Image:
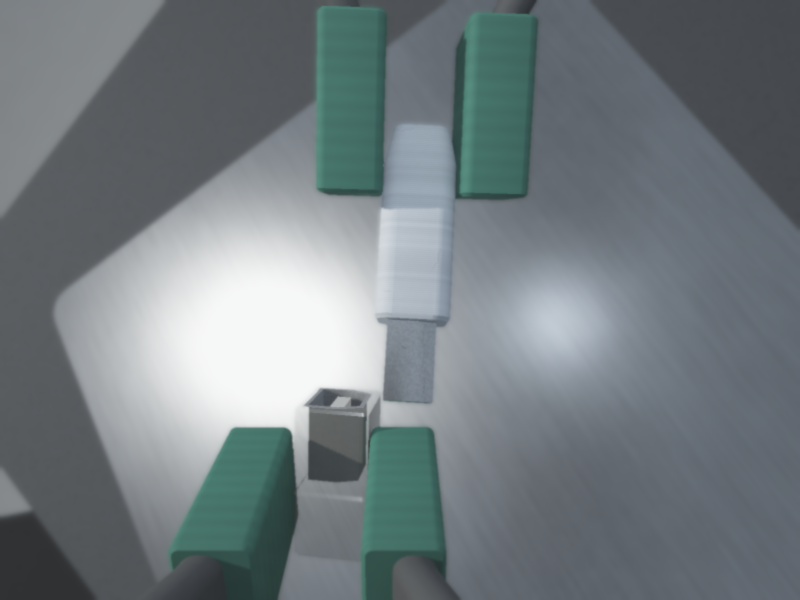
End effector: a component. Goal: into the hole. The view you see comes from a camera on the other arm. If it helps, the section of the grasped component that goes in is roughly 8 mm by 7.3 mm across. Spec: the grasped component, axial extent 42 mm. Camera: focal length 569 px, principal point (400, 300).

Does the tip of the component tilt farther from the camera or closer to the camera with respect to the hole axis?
Closer
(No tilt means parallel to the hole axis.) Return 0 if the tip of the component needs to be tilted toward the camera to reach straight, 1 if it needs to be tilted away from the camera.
1
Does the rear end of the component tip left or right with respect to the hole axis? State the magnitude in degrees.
2° right
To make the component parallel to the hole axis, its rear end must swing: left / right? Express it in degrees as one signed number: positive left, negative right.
+2
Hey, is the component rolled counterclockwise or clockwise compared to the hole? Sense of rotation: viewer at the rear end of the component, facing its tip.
Counterclockwise
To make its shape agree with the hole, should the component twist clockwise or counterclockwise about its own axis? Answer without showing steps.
Clockwise
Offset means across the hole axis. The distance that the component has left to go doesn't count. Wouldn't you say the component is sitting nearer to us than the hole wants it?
Yes
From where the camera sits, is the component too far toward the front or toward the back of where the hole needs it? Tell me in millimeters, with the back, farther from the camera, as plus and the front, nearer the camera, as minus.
-5.4 mm
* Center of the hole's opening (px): (339, 398)
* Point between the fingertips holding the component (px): (419, 196)
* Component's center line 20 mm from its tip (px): (414, 271)
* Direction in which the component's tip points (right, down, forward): [-0.06, 0.98, -0.17]
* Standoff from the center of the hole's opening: 1.3 mm
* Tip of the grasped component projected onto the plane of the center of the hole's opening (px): (407, 411)
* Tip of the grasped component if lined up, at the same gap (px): (339, 390)
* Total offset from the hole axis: 11.7 mm
